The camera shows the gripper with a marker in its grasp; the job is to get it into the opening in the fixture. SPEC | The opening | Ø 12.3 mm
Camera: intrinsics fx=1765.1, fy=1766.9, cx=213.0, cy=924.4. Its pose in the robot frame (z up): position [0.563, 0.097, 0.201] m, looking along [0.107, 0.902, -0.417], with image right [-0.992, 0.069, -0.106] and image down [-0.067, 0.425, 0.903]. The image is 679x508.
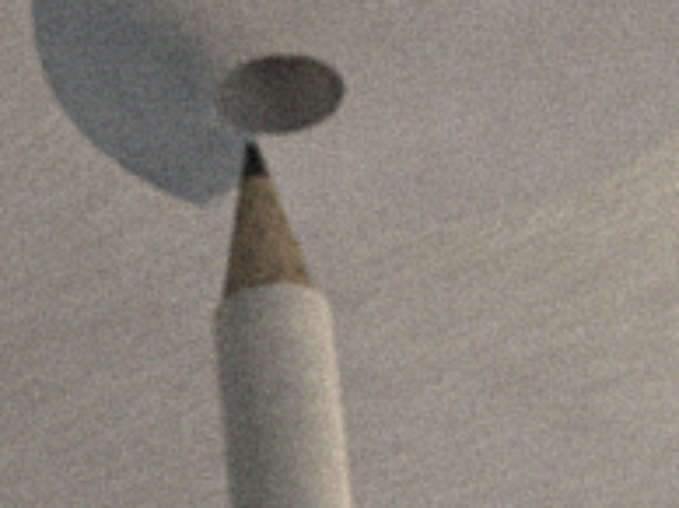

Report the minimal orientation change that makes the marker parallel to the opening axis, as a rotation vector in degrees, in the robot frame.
[0, 2, -1]
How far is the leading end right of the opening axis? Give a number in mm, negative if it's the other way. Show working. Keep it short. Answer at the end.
Leading end at (251, 144), opening at (279, 96)
Gap along the axis ≈ 1.1 mm
Pushed straight in, it lands at (250, 133)
Its miss has a component of 30.9 px left
Scale that way ≈ 10.47 px/mm
Offset = 30.9 / 10.47 = 3.0 mm
Final answer: -3.0
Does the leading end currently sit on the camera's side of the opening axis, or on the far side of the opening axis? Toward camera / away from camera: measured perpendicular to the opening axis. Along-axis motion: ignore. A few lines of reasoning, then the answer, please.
Leading end at (251, 144), opening at (279, 96)
Gap along the axis ≈ 1.1 mm
Pushed straight in, it lands at (250, 133)
Its miss has a component of 34.9 px away from the camera
Scale that way ≈ 6.37 px/mm
Offset = 34.9 / 6.37 = 5.5 mm
Final answer: Far side
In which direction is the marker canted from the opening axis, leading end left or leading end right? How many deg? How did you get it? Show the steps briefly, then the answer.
Leading end at (251, 144)
30 mm back along its center line: (282, 434)
If it were straight, that would be at (271, 435)
The difference has a component of 11.6 px right
At about 10.6 px/mm, that's 11.6 / 10.6 = 1.1 mm
Its tail end leans asin(1.1 / 30) = 2° that way, so its leading end points left
Final answer: Left, 2°
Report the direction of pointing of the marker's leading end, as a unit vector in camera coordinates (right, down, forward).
[-0.09, -0.98, 0.16]
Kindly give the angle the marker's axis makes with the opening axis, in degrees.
2°
